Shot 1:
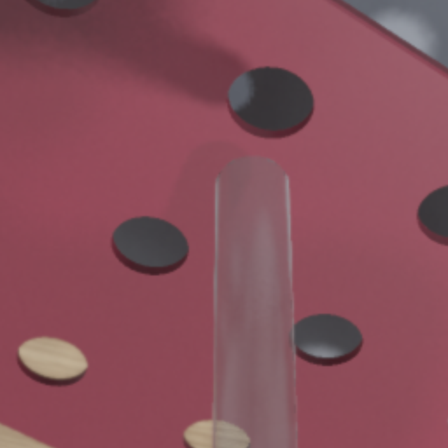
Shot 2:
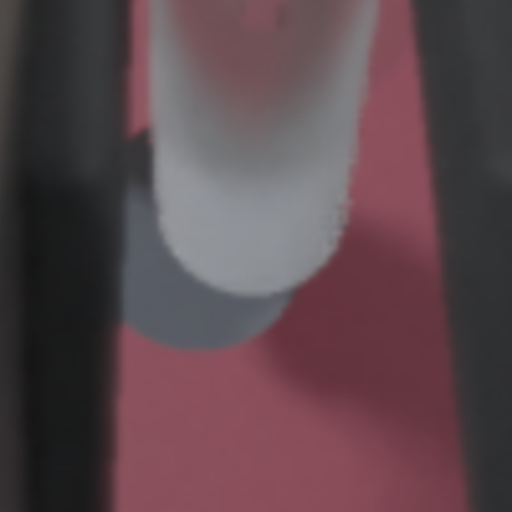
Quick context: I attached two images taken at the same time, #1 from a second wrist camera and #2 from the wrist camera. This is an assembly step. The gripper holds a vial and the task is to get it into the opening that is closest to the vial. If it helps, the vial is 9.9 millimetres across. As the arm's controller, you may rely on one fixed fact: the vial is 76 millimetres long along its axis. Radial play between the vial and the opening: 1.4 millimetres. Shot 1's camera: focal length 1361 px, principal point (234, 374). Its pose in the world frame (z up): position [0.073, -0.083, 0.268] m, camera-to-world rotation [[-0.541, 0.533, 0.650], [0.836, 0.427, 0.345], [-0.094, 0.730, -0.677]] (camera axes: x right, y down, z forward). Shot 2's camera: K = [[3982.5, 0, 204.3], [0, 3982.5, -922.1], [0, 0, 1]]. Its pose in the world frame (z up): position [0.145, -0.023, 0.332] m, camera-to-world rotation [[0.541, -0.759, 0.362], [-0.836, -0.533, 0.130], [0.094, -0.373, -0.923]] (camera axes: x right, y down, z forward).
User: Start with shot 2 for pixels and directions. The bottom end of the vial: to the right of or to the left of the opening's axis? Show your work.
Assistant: Tip at (252, 199), opening at (197, 231)
Gap along the axis ≈ 17.7 mm
Pushed straight in, it lands at (218, 235)
Its miss has a component of 20.2 px to the right
Scale that way ≈ 18.14 px/mm
Offset = 20.2 / 18.14 = 1.1 mm
So: Right

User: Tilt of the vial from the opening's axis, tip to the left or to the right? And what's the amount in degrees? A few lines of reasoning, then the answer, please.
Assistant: Tip at (252, 199)
30 mm back along its center line: (259, 49)
If it were straight, that would be at (324, 122)
The difference has a component of 63.5 px to the left
At about 22.6 px/mm, that's 63.5 / 22.6 = 2.8 mm
Its back end leans asin(2.8 / 30) = 5° that way, so its tip points to the right
So: 5° right

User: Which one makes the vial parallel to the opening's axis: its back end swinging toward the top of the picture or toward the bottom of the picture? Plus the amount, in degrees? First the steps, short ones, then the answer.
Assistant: Tip at (252, 199)
30 mm back along its center line: (259, 49)
If it were straight, that would be at (324, 122)
The difference has a component of 72.4 px toward the top of the picture
At about 23.24 px/mm, that's 72.4 / 23.24 = 3.1 mm
Its back end leans asin(3.1 / 30) = 6° that way, so its tip points toward the bottom of the picture
So: 6° down
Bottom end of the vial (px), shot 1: (252, 179)
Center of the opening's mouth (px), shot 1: (270, 103)
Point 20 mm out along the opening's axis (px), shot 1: (259, 192)
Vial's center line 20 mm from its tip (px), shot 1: (253, 292)
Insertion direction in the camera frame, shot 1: [0.09, -0.73, 0.68]
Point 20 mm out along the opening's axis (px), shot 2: (234, 189)
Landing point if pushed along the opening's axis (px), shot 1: (262, 102)
